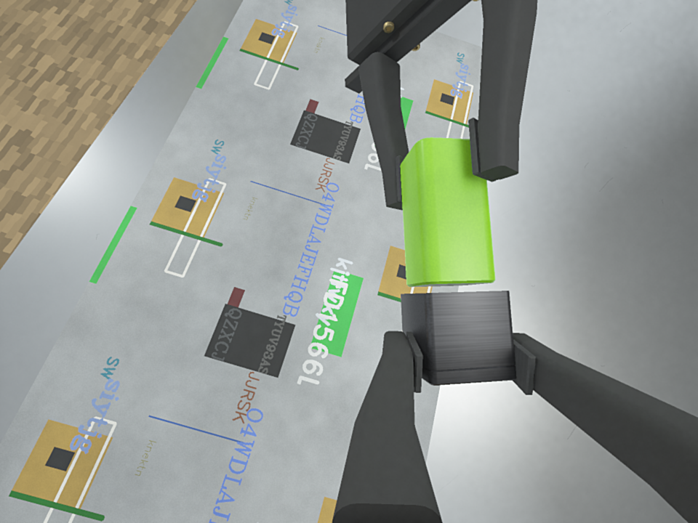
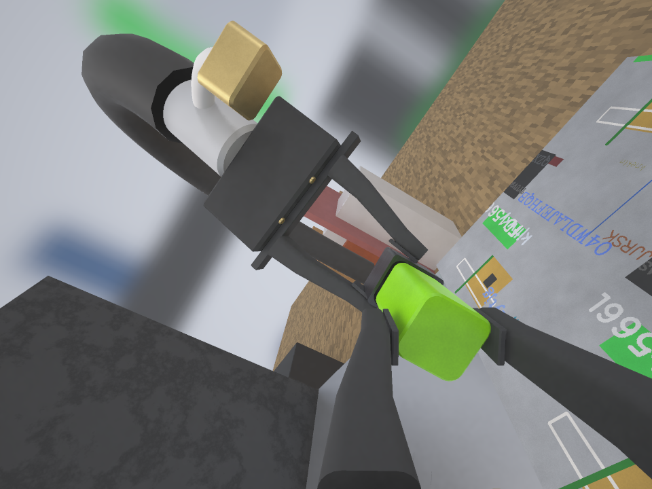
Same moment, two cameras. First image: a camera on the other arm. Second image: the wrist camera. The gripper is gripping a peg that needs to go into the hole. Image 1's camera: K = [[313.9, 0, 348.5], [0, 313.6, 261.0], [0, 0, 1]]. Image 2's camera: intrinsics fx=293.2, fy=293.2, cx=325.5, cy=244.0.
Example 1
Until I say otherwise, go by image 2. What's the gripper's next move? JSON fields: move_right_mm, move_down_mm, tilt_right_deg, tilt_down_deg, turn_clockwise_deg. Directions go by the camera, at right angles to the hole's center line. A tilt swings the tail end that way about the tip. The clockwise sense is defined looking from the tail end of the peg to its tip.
{"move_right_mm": -0.3, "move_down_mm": 0.2, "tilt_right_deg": -1, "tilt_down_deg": 0, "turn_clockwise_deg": 0}
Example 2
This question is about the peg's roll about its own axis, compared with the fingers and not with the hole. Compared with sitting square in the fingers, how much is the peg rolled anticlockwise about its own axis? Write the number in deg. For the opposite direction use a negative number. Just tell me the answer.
-30
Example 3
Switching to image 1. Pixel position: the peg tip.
(448, 285)
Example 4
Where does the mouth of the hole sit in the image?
(449, 292)
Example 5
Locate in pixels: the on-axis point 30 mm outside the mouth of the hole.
(444, 219)
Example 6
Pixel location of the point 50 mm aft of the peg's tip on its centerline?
(440, 166)
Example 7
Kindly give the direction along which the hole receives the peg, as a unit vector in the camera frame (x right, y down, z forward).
[0.03, 0.99, -0.11]
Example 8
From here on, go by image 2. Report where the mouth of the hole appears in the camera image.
(405, 291)
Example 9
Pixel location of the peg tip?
(407, 292)
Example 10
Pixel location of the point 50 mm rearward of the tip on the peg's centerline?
(438, 332)
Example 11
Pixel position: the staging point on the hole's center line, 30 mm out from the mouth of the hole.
(420, 311)
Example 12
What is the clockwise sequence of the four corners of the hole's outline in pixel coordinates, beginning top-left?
(396, 257), (441, 282), (414, 325), (369, 300)
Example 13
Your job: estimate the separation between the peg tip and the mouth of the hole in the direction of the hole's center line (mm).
2.9 mm
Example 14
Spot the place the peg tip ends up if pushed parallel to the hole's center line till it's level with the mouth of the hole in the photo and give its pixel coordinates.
(406, 291)
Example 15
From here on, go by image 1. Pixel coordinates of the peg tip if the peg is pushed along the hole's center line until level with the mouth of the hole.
(448, 292)
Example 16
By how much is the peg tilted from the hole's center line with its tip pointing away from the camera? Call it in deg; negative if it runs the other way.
-1
